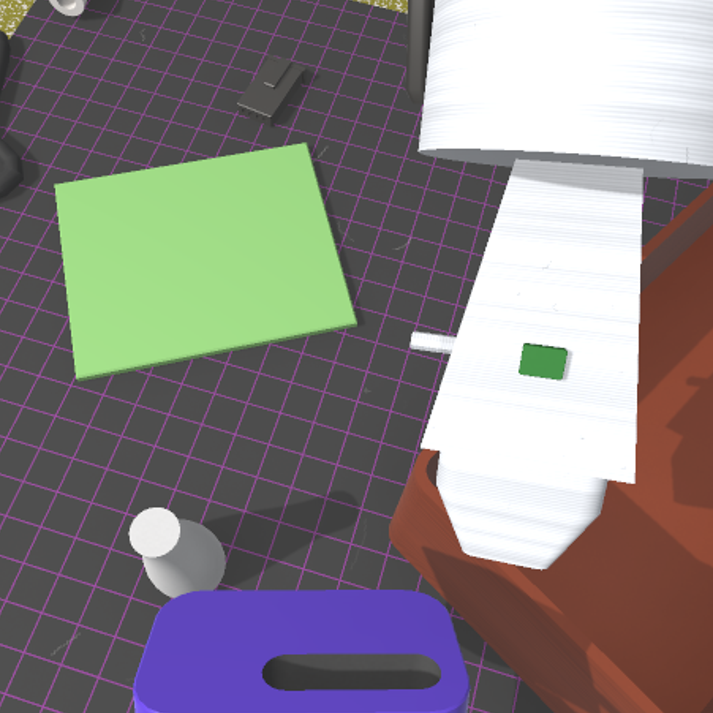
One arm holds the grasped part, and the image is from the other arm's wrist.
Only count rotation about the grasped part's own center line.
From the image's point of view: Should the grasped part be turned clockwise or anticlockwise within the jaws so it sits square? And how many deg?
10° clockwise
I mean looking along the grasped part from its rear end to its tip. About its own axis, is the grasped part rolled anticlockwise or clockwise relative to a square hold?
anticlockwise
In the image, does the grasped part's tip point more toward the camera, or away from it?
away
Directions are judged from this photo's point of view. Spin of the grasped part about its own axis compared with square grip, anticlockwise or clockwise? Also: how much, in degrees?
10° anticlockwise
